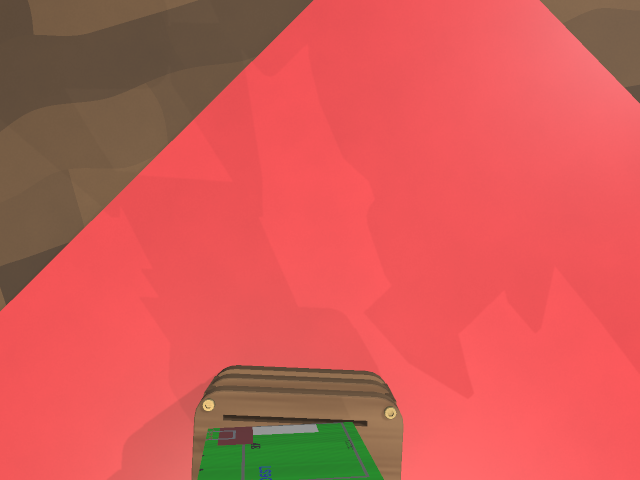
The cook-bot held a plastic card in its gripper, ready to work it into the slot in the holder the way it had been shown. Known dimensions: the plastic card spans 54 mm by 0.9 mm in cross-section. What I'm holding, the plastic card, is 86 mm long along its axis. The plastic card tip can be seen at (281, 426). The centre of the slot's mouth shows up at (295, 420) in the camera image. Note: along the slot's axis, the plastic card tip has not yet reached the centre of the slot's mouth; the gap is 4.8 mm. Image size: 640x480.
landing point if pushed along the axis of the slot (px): (281, 421)
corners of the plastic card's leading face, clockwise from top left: (211, 428), (348, 421), (348, 424), (211, 430)

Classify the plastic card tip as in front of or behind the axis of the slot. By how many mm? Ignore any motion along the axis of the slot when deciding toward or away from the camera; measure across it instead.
1 mm behind
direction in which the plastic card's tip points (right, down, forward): [-0.12, -0.01, 0.99]
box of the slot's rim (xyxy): [223, 414, 366, 426]

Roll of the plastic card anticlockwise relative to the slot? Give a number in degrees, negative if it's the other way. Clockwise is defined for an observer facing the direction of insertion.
3
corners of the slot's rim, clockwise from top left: (223, 414), (366, 420), (366, 426), (223, 420)

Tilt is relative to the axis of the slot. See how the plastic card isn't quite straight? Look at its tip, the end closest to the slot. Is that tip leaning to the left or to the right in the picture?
Left

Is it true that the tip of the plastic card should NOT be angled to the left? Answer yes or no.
yes

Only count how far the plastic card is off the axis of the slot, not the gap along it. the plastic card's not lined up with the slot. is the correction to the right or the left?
to the right
